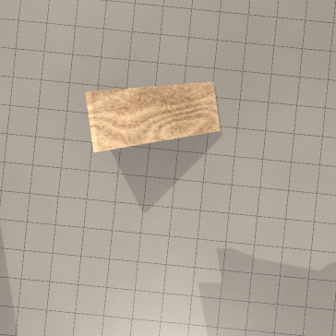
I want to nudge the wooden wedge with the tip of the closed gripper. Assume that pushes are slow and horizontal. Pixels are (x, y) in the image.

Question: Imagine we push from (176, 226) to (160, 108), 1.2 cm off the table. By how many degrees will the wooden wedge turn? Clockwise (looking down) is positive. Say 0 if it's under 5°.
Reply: -54
